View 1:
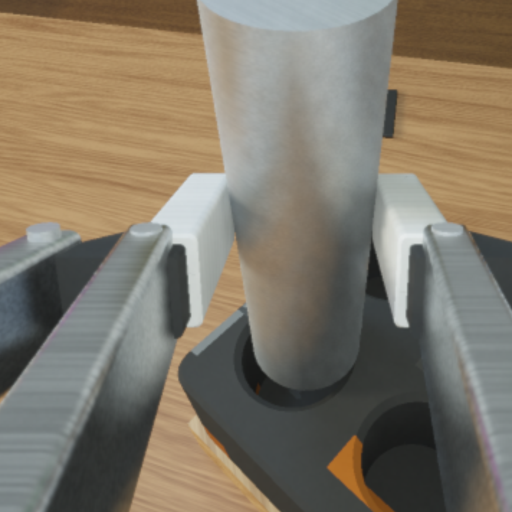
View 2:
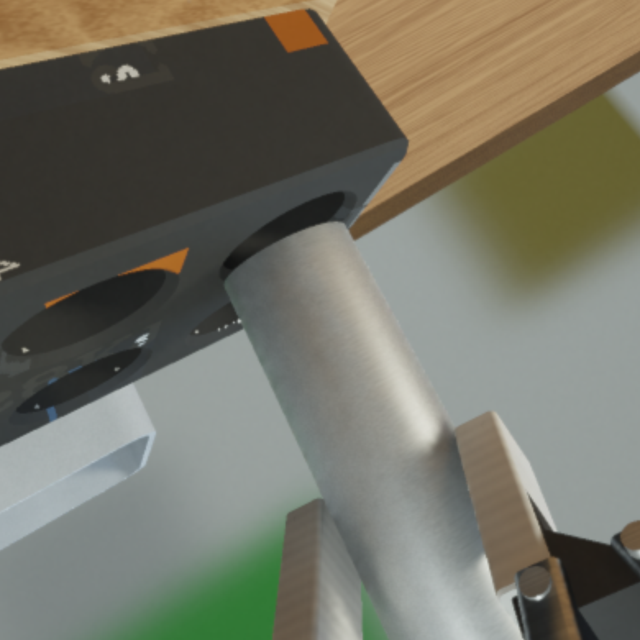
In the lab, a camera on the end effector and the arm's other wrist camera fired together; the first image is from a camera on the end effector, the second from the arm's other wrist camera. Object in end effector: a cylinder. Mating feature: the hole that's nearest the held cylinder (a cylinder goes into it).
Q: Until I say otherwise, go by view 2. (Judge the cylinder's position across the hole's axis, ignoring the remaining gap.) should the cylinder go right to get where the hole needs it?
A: yes

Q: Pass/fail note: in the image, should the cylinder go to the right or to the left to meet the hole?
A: To the right

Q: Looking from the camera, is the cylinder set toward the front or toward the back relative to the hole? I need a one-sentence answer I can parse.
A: It is set toward the back.

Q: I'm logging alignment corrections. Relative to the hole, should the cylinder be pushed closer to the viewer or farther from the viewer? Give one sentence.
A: It should be pushed closer to the viewer.

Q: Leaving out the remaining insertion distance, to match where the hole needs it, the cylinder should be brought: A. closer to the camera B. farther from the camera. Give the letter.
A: A

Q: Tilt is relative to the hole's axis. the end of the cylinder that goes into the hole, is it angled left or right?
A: right

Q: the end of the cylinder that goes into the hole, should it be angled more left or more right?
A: left
